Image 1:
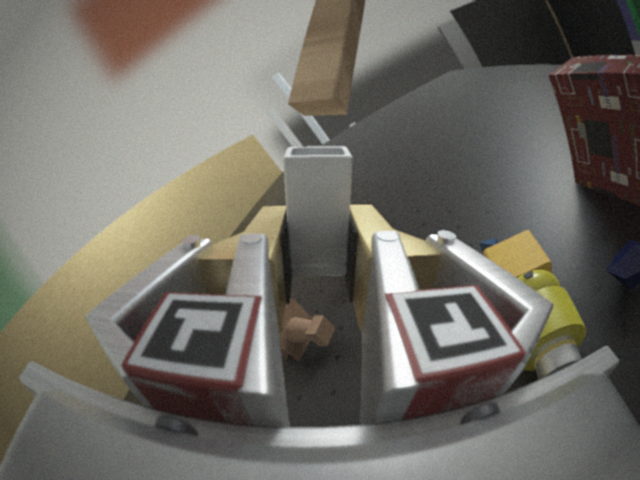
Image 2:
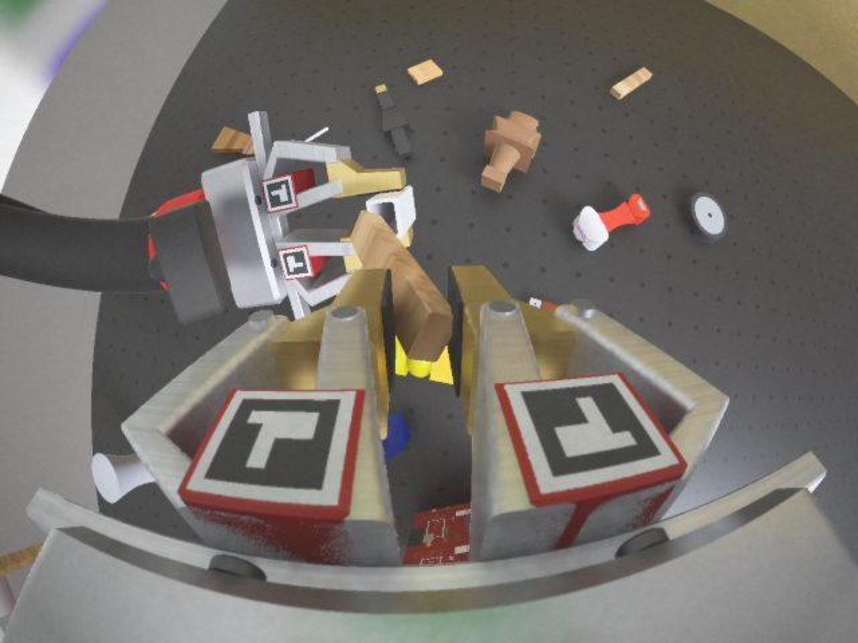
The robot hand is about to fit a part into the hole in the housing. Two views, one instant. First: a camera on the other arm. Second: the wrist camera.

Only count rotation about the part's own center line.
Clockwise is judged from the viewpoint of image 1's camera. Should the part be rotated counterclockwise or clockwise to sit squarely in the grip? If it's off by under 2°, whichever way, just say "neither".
Clockwise
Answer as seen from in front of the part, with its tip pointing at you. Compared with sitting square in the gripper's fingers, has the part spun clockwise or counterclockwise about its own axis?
Counterclockwise
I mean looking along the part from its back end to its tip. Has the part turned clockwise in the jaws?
Yes
